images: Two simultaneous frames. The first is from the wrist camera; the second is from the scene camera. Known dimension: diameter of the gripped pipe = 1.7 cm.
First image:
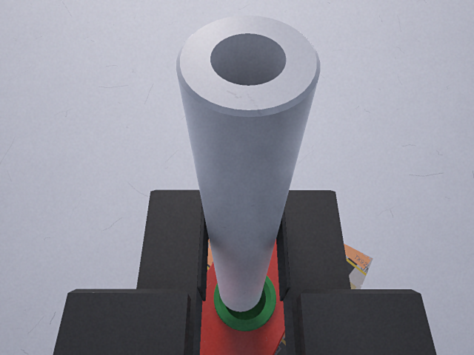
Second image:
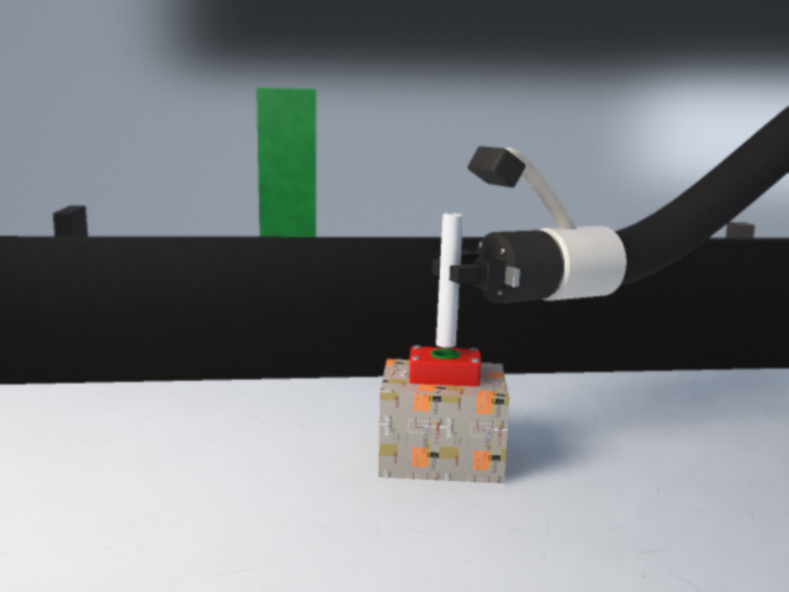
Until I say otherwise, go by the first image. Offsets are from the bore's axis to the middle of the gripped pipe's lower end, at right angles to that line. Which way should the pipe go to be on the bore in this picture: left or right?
right
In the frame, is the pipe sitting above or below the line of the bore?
Above
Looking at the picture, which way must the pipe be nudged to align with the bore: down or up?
Down
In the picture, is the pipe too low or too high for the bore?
It's too high in the picture.
